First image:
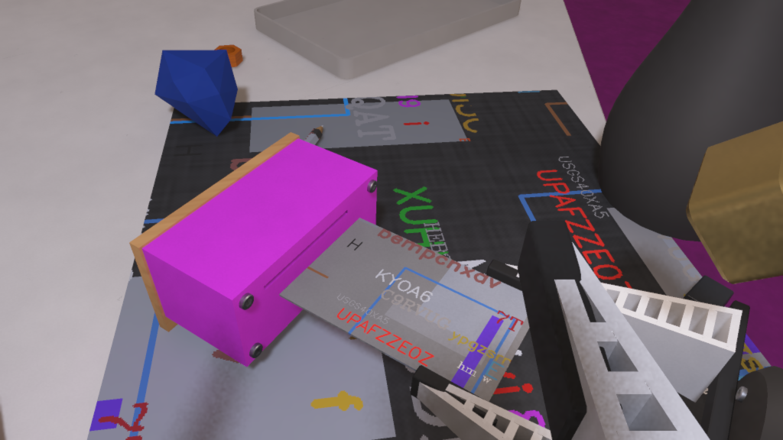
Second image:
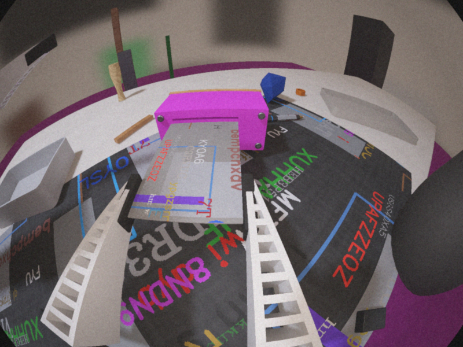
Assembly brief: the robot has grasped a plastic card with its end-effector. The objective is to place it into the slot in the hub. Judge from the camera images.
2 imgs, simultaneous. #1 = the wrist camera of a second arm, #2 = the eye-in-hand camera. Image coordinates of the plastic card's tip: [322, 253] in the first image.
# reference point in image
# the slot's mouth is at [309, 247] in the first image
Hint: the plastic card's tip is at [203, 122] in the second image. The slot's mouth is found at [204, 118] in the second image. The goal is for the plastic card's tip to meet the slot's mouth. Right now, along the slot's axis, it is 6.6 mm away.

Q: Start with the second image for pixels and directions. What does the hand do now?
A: It's lined up and straight, so guide it straight in.
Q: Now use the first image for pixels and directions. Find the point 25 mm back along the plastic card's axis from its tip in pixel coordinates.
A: [373, 279]
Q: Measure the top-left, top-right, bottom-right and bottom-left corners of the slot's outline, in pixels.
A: [264, 286], [347, 209], [347, 213], [264, 290]
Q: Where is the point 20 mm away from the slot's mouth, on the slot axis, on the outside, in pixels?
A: [348, 266]
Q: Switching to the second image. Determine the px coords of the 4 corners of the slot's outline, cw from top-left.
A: [172, 118], [238, 116], [238, 119], [172, 121]
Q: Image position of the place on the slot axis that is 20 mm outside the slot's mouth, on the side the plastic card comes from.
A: [200, 130]
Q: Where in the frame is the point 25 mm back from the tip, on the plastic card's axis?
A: [198, 140]
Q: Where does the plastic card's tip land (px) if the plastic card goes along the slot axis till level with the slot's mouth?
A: [204, 118]
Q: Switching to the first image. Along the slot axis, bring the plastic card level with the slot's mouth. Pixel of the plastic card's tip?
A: [309, 247]
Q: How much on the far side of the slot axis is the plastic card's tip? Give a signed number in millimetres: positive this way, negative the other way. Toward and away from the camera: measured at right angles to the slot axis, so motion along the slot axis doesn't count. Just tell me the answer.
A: 0.4
